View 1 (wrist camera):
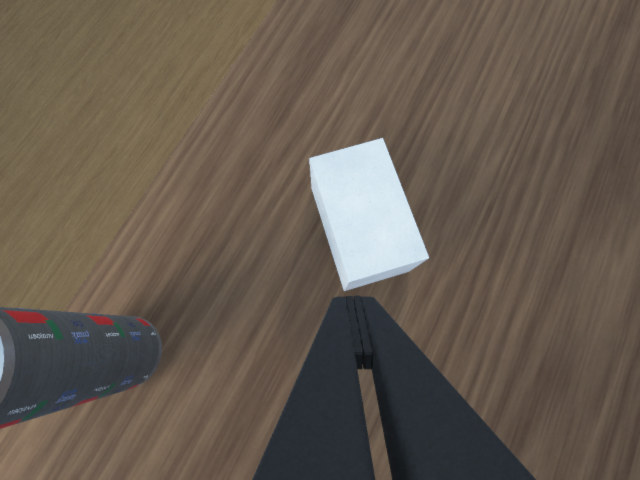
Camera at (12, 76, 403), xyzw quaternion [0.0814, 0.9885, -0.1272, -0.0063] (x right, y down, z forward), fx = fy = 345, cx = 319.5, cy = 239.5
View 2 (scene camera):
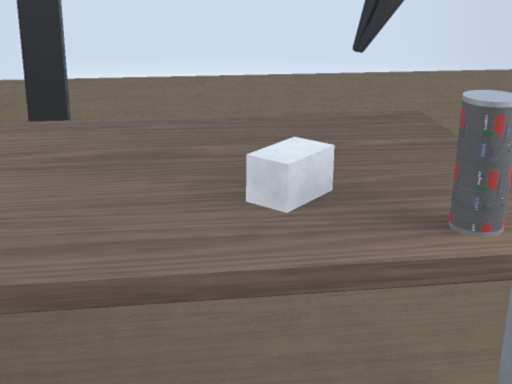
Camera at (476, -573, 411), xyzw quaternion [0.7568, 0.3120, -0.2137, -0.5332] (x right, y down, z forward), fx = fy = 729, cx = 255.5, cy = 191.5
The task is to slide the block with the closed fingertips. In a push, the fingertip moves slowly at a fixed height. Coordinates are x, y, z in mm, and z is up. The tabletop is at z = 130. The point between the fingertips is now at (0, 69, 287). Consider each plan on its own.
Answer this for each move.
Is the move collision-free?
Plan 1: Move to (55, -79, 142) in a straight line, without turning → Yes
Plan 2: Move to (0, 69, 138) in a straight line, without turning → Yes
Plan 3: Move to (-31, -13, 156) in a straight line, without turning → No
